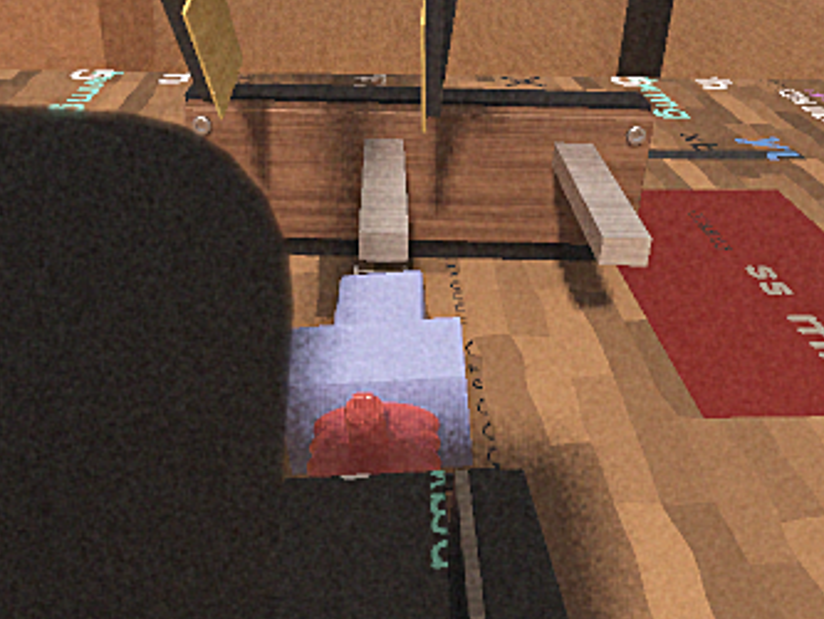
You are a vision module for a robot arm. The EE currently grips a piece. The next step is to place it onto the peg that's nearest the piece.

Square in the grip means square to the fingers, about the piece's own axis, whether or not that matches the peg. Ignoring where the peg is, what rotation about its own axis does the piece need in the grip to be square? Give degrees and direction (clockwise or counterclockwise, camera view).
7° clockwise

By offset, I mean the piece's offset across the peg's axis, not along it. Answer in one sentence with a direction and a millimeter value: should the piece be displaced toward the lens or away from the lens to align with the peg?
It should be displaced 5.0 mm away from the lens.

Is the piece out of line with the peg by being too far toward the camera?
Yes

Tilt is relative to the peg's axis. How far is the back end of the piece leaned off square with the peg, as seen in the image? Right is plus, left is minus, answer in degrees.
-2°

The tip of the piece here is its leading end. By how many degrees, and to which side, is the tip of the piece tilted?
2° to the right

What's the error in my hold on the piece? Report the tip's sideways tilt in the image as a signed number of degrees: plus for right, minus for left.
2°

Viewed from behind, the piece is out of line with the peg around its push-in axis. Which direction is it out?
Counterclockwise

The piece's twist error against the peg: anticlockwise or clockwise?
The twist error is anticlockwise.
